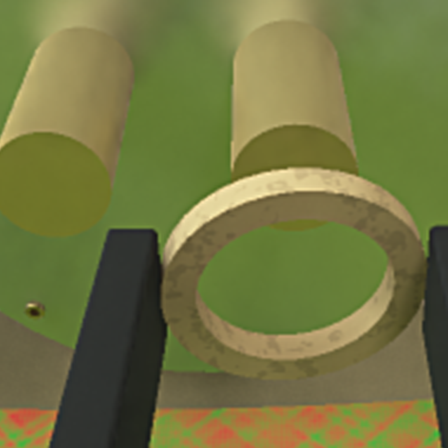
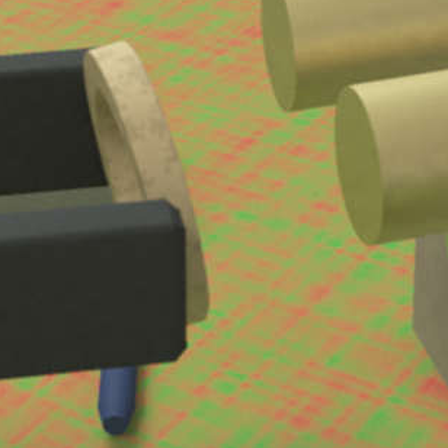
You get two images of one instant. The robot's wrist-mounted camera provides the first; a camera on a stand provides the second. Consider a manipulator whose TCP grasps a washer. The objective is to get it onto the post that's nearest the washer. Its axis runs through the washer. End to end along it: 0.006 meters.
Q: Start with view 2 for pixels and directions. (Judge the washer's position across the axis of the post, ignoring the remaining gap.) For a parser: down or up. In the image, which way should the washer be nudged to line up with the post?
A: down
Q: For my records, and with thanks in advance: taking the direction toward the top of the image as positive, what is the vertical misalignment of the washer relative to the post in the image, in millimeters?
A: +2.4 mm
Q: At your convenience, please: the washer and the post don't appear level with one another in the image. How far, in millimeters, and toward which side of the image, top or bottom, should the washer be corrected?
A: Toward the bottom, 2.4 mm
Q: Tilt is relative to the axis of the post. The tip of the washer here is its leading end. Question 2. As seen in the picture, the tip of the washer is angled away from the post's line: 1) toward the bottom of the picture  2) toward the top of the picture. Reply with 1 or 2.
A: 2
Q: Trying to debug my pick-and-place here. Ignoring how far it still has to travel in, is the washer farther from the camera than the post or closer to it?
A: Farther
